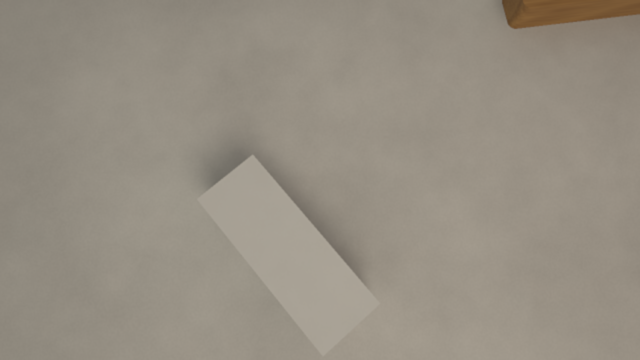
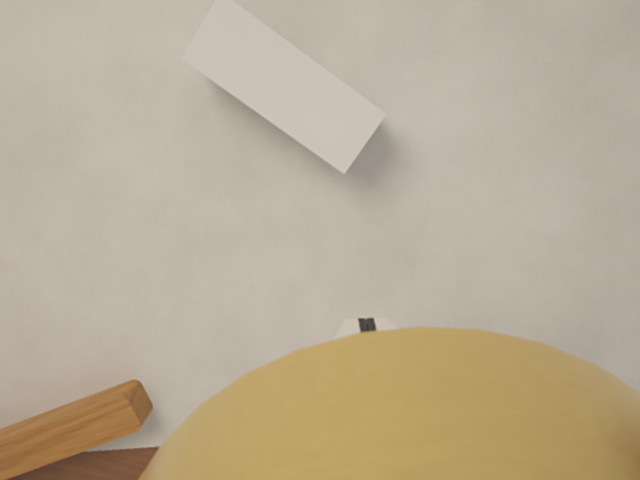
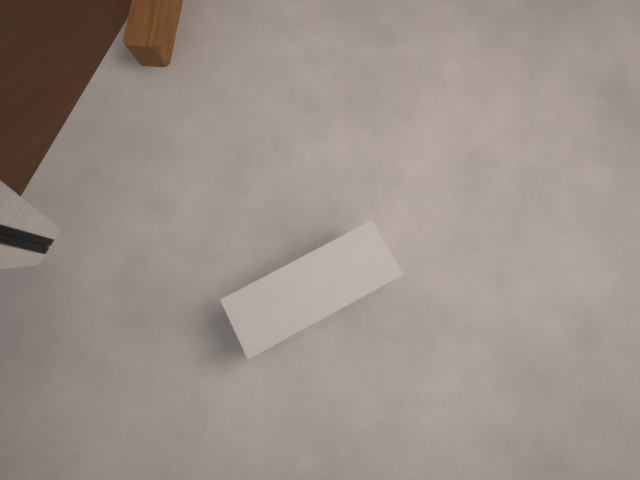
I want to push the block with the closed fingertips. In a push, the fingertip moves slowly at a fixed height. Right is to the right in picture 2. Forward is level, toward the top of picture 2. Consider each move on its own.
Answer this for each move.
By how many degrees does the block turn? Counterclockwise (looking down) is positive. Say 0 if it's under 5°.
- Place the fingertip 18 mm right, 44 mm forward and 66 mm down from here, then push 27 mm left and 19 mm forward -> 0
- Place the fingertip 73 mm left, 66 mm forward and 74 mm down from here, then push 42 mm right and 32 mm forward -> -49
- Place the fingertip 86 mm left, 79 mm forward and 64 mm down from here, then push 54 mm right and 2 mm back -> -20
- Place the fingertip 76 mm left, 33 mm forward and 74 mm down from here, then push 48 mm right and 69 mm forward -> -53
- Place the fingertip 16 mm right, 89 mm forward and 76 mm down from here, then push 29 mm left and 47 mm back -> -47
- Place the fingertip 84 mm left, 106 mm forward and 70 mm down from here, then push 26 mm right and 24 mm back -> 9
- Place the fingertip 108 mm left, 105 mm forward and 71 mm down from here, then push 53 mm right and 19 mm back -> 0
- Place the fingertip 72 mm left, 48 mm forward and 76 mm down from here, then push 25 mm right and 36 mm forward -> -24
